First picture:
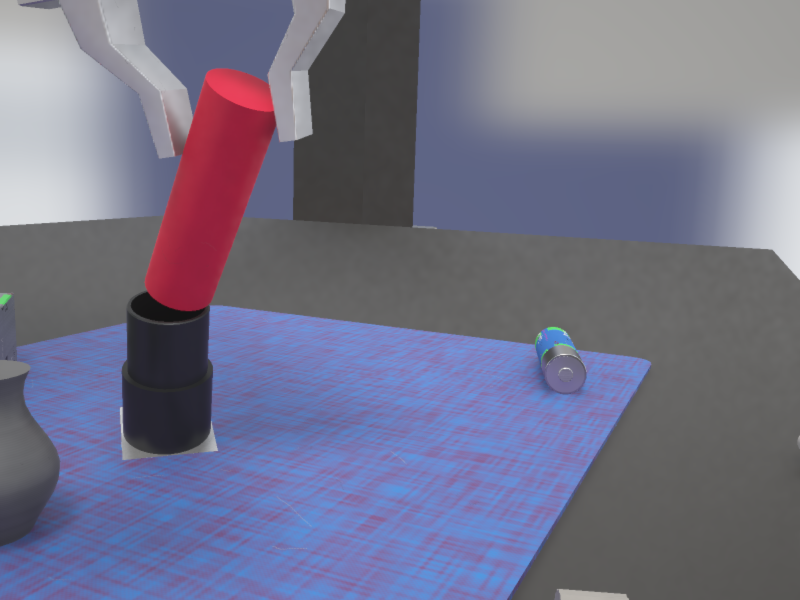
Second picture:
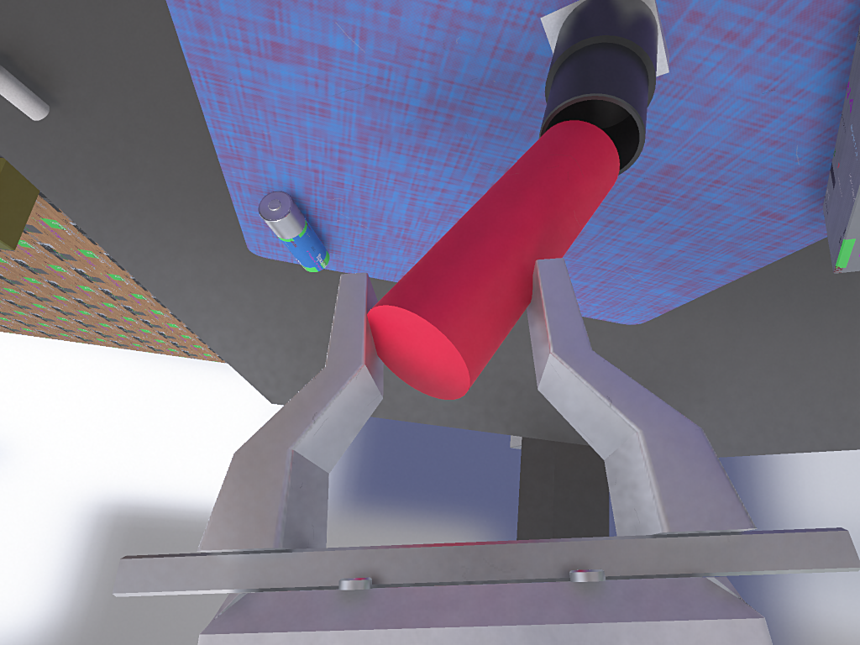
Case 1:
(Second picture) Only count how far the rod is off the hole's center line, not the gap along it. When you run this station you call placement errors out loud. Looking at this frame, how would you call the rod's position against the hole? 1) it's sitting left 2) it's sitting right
1
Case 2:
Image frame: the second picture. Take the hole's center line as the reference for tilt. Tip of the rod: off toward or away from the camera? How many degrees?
Away, 9°
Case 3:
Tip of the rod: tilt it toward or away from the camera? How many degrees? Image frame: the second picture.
Toward, 9°
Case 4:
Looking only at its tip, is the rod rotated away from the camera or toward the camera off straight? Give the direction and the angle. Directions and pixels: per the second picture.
Away from the camera, 9°
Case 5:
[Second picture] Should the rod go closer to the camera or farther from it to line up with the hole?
Closer
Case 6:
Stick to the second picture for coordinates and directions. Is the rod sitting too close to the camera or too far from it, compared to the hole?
Too far
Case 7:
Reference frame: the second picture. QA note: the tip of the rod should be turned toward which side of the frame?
Left
